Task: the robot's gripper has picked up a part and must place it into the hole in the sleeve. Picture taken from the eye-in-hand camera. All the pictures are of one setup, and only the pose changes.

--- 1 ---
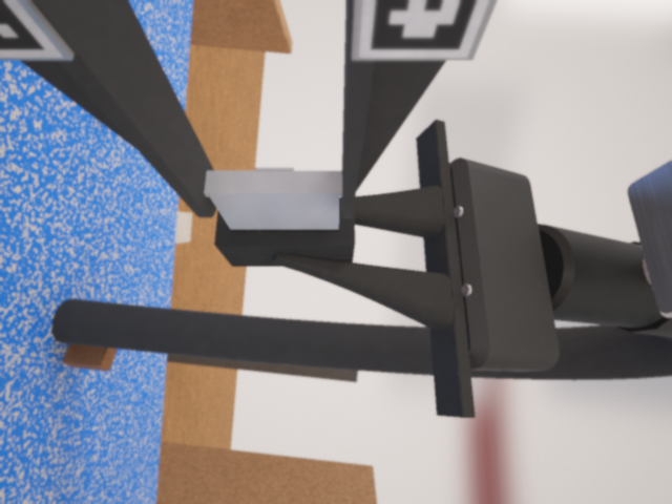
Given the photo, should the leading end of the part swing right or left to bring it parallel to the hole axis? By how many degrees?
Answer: 0°

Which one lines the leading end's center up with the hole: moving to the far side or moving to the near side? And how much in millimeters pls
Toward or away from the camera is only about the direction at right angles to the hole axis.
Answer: 0.0 mm
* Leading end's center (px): (285,220)
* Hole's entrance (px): (285,222)

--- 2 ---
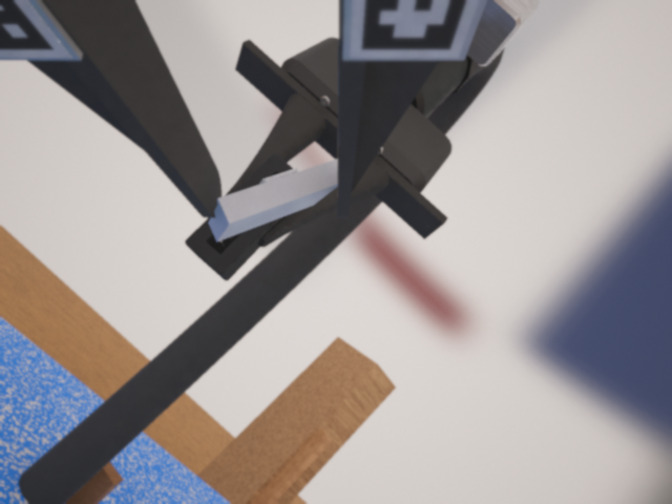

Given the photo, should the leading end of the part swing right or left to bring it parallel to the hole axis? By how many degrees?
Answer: Right, 14°

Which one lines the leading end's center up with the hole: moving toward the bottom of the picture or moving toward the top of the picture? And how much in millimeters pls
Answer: Up, 3.8 mm
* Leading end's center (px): (263,213)
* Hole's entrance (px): (249,211)

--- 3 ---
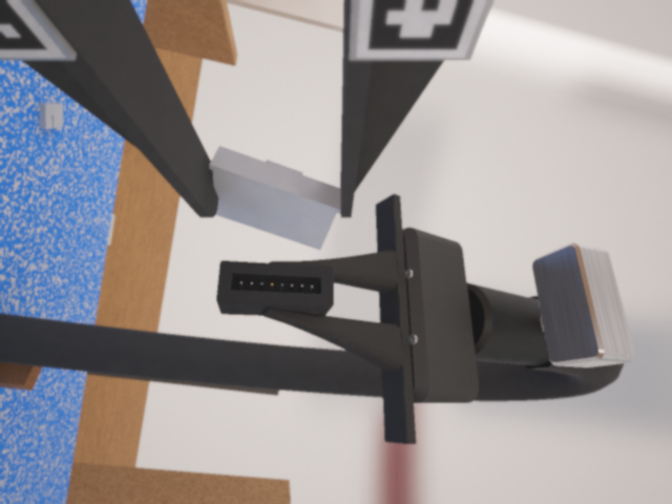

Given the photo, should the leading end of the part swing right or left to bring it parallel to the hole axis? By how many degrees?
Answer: Right, 2°

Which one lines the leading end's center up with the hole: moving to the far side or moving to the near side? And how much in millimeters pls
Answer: Near side, 9.4 mm
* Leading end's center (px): (271,225)
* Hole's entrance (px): (277,283)

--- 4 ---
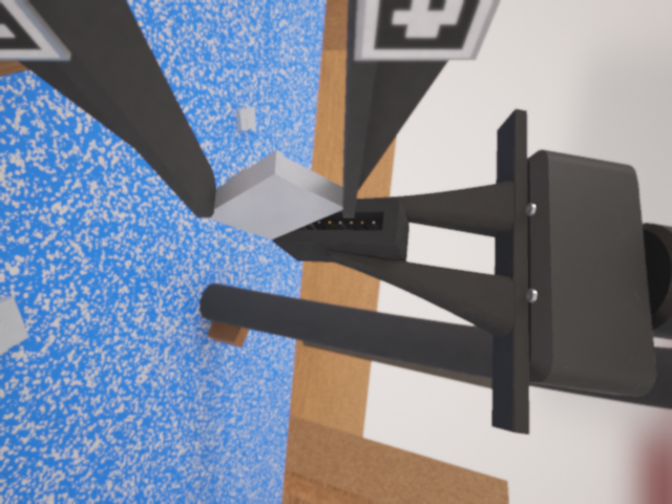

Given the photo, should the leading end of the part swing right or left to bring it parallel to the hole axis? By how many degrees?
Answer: Left, 27°

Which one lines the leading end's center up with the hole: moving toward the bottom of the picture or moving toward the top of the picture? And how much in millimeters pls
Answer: Up, 4.6 mm
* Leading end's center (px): (306,216)
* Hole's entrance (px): (333,220)

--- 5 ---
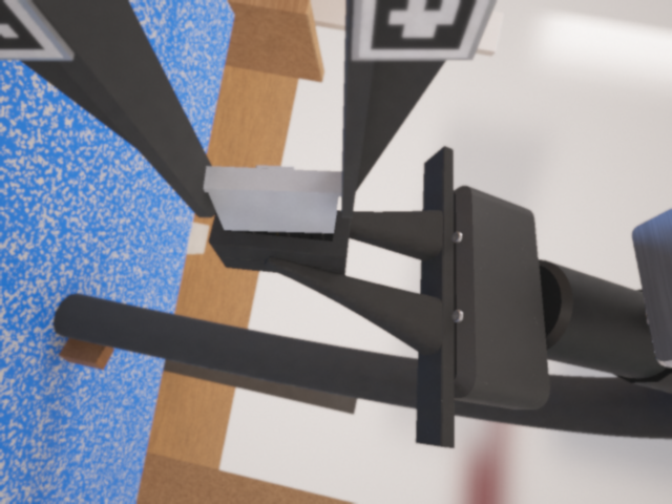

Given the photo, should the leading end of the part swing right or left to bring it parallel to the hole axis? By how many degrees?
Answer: Right, 3°

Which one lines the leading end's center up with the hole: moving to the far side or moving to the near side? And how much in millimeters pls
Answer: 0.0 mm
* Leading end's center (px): (279,223)
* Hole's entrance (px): (280,226)
